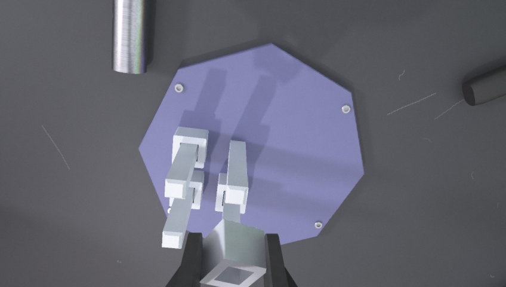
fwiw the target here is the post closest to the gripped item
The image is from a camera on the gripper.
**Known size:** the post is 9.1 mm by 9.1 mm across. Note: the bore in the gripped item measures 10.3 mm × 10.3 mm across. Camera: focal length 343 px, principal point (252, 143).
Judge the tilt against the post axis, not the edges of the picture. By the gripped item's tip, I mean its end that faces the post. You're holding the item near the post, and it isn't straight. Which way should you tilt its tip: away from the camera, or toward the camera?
away

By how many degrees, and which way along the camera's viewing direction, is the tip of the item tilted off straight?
22° toward the camera

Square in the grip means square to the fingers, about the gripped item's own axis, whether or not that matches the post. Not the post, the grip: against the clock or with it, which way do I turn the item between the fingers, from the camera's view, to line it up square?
against

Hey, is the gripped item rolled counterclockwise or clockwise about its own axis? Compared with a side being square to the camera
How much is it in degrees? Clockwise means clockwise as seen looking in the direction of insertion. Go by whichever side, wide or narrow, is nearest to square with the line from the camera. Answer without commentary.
32° clockwise

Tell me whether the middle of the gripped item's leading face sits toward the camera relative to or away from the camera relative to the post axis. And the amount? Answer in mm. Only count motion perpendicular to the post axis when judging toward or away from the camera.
3.3 mm away

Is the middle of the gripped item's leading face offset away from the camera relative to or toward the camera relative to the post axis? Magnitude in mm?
3.3 mm away

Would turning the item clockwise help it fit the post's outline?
No.

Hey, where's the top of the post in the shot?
(236, 196)

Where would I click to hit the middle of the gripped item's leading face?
(232, 236)

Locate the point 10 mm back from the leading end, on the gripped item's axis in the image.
(233, 261)

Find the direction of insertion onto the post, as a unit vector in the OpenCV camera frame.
[-0.04, -0.36, 0.93]

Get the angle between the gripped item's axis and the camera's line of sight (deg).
58

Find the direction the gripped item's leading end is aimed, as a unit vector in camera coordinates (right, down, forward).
[-0.08, -0.68, 0.73]

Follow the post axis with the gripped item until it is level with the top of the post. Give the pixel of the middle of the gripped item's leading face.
(233, 203)

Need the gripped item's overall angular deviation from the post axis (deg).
22
